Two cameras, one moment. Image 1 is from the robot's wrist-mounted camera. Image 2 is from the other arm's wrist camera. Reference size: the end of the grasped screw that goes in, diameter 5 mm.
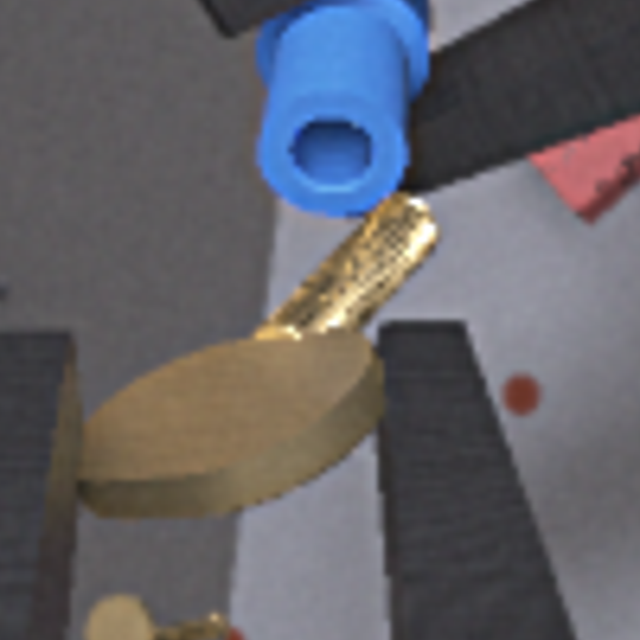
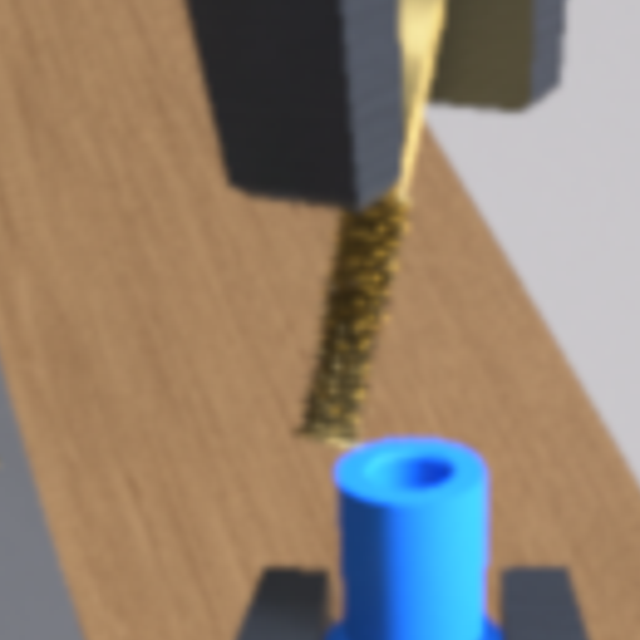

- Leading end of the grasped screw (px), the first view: (408, 224)
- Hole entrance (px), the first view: (332, 155)
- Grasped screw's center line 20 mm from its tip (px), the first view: (255, 389)
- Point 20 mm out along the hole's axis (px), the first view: (312, 333)
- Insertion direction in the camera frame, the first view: [0.09, -0.55, 0.83]
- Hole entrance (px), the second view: (410, 470)
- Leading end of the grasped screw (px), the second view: (326, 442)
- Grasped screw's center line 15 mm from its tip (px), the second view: (373, 217)
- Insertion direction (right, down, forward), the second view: [0.01, 0.91, 0.42]
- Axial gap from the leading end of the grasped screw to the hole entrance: 0.36 cm
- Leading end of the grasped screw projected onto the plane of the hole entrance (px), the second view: (328, 491)
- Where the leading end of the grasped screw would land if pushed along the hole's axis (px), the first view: (409, 195)
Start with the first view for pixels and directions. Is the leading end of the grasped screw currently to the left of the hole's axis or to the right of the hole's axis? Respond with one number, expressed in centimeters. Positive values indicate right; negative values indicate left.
+0.55
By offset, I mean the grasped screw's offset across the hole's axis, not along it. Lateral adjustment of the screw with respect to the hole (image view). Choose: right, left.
Left
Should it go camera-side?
Yes.
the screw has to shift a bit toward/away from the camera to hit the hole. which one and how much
toward, 2.8 mm
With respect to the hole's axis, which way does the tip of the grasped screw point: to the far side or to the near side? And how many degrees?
Near side, 1.8 degrees
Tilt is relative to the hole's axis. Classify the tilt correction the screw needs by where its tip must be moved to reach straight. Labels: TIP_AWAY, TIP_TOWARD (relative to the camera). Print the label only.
TIP_AWAY
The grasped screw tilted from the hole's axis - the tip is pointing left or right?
Right
